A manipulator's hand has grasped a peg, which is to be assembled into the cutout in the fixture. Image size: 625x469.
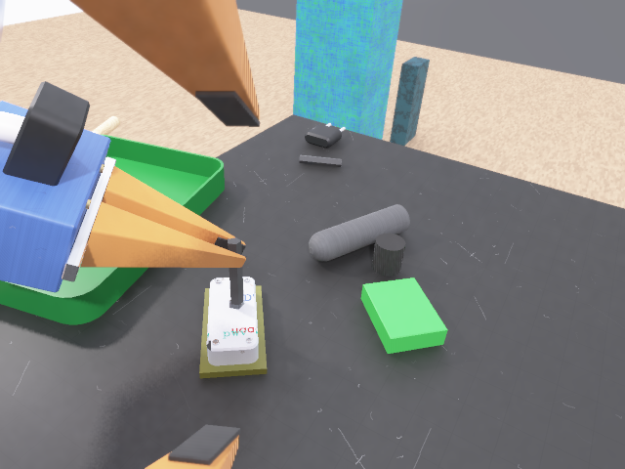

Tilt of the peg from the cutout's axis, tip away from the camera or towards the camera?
towards
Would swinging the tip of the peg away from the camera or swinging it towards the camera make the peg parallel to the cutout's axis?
away
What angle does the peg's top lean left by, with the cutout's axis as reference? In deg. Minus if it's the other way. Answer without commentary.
0
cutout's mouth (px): (236, 303)
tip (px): (236, 301)
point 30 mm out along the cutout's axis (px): (234, 267)
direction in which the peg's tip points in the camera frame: [-0.03, 0.88, 0.48]
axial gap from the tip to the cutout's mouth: 2.0 mm
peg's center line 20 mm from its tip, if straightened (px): (235, 277)
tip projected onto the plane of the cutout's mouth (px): (236, 303)
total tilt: 7 degrees
